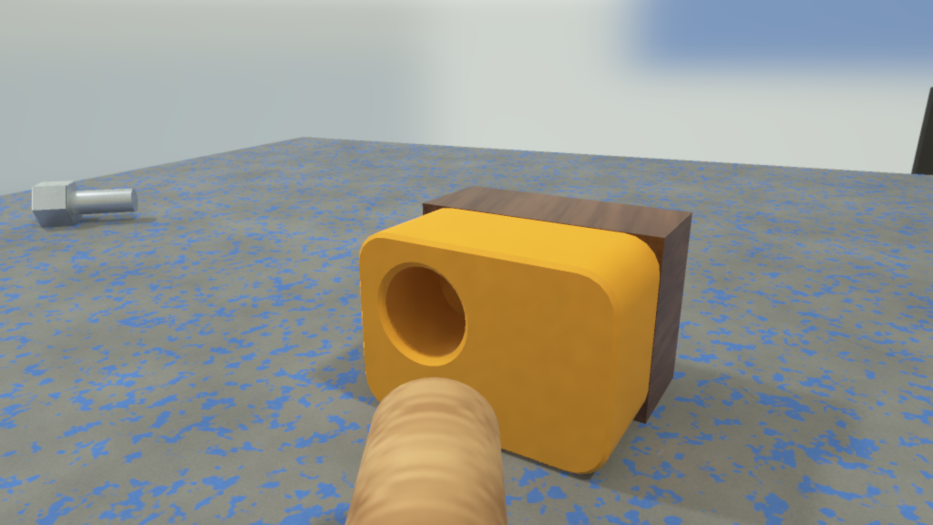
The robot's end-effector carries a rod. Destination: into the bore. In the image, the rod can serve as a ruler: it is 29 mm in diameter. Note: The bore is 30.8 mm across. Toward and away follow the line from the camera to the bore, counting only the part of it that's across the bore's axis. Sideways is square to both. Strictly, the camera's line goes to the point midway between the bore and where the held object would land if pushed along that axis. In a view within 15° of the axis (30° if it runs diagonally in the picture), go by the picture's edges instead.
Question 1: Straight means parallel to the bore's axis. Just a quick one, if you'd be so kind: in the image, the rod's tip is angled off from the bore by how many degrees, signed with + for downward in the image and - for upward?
-20°
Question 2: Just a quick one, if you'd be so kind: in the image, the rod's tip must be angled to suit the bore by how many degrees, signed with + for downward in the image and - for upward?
+20°
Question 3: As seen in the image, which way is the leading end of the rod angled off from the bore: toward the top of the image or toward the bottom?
top
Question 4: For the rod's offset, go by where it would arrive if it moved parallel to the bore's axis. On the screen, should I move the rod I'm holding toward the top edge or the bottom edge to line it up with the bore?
top
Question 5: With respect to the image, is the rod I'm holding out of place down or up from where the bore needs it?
down
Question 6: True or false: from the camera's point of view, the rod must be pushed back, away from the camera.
True
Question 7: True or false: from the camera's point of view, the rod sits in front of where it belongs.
True
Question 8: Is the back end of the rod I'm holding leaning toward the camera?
Yes.
